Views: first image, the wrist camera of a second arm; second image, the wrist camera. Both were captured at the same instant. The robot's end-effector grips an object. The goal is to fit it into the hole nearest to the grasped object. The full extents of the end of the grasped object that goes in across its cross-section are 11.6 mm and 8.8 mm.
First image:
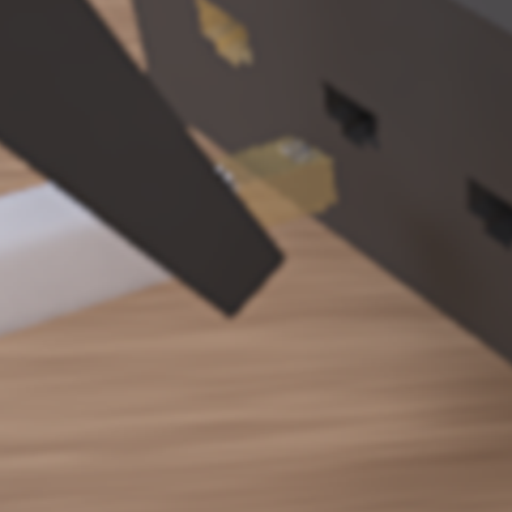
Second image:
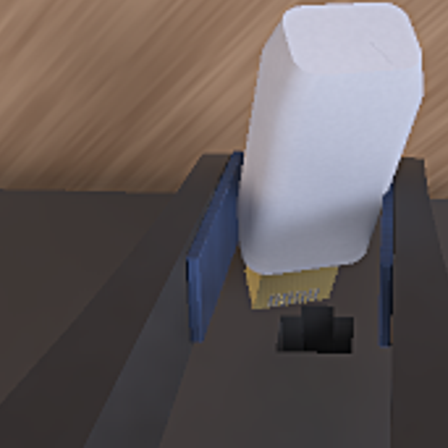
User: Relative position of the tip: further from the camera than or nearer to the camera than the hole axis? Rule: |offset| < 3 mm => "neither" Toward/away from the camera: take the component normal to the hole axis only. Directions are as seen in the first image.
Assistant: neither
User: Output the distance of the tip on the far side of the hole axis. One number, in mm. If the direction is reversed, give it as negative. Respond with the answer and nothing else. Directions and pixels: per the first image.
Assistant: -2
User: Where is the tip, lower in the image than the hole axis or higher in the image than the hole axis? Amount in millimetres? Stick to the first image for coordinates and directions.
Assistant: 4 mm lower
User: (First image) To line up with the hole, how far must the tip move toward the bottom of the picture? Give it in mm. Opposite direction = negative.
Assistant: -4
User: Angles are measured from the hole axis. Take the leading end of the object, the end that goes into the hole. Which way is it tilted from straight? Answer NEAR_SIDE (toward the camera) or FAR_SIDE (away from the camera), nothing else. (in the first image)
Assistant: NEAR_SIDE
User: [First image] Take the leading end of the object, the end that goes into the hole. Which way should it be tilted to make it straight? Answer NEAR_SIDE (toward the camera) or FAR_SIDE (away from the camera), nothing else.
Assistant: FAR_SIDE
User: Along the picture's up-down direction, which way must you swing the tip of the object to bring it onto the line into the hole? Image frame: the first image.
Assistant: Upward
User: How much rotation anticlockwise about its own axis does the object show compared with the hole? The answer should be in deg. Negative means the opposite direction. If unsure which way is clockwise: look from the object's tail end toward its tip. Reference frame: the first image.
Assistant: 18
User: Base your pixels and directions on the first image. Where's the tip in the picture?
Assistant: [315, 168]
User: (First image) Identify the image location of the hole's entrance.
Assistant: [350, 114]
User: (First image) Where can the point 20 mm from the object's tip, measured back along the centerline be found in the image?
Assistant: [180, 209]
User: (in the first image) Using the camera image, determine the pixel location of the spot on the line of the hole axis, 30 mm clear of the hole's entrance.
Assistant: [180, 217]
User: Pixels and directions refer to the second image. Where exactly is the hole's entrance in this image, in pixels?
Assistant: [315, 334]
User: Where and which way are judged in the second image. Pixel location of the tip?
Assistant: [286, 285]
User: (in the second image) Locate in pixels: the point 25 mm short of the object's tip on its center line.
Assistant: [311, 193]
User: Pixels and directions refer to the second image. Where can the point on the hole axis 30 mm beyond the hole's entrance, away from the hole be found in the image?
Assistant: [307, 205]
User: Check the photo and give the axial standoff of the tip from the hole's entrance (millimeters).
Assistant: 10
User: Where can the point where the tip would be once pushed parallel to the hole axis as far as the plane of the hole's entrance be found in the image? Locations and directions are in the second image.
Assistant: [290, 326]
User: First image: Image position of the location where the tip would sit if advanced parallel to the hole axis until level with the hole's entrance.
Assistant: [370, 134]
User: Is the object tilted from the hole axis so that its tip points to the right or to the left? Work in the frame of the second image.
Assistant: left
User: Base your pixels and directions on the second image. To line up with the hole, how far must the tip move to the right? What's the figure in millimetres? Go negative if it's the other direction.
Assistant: 4
